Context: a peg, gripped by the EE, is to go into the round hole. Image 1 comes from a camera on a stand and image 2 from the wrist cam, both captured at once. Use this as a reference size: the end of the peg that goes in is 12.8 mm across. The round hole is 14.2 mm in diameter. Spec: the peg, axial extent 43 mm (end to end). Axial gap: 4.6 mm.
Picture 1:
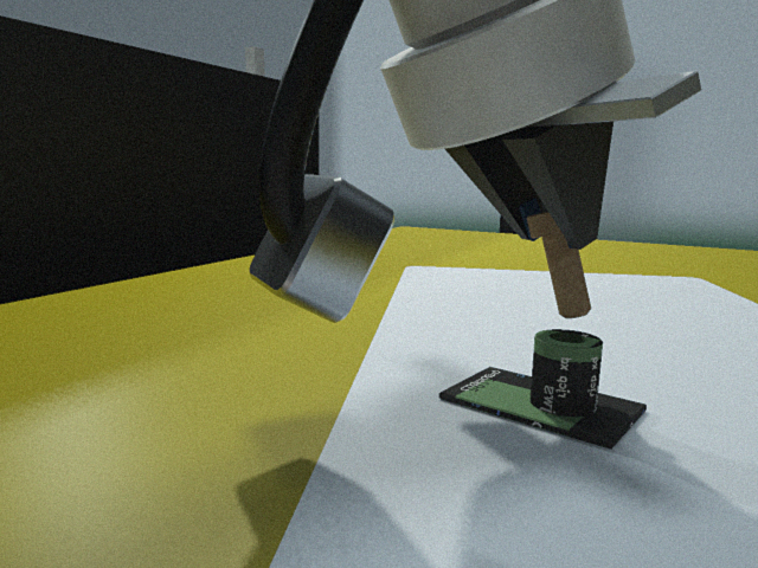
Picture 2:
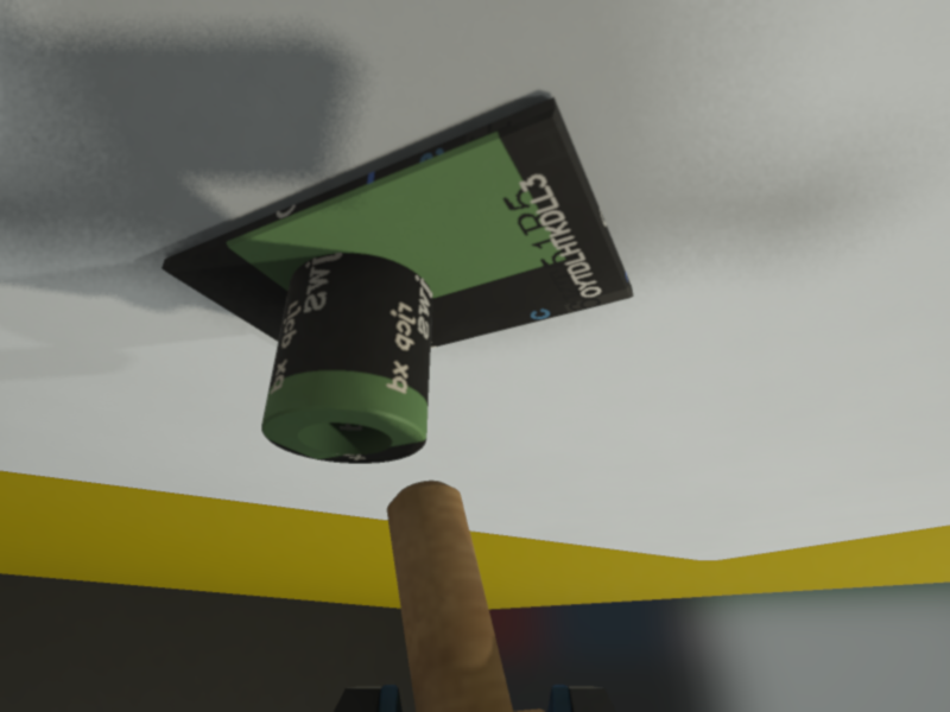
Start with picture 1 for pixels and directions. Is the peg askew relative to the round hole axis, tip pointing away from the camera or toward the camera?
Toward

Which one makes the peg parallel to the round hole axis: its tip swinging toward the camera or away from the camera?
Away

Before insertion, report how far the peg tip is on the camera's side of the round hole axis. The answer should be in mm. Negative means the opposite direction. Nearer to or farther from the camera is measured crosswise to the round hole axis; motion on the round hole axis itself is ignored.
-17.3

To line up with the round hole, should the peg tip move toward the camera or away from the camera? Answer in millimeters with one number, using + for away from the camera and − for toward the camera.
-17.3

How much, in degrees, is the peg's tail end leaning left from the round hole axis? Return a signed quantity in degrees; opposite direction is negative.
16

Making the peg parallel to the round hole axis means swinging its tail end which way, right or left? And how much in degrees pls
16° right

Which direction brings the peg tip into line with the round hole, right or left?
Left

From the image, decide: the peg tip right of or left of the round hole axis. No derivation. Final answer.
Right
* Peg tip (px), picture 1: [576, 316]
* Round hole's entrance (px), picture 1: [568, 337]
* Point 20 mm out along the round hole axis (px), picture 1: [572, 285]
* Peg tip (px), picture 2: [422, 492]
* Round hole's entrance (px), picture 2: [345, 439]
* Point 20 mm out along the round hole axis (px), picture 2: [329, 579]
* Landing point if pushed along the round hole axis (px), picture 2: [423, 467]
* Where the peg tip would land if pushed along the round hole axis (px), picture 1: [575, 327]
